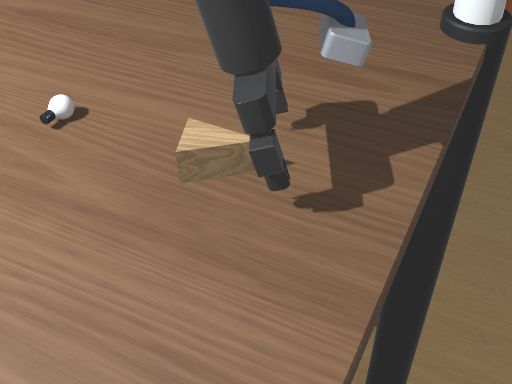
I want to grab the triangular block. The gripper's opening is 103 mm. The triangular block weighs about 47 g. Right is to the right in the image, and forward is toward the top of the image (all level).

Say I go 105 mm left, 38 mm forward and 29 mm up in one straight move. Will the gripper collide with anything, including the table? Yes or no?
No
